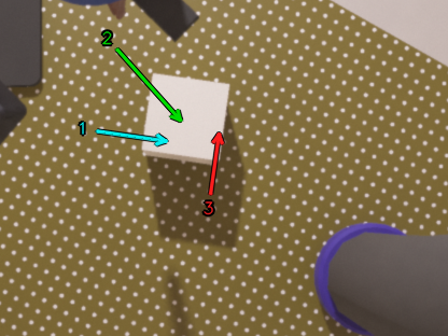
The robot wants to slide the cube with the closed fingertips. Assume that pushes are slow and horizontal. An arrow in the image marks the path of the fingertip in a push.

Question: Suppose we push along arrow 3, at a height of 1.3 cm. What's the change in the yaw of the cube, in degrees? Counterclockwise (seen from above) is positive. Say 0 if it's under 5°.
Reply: 32
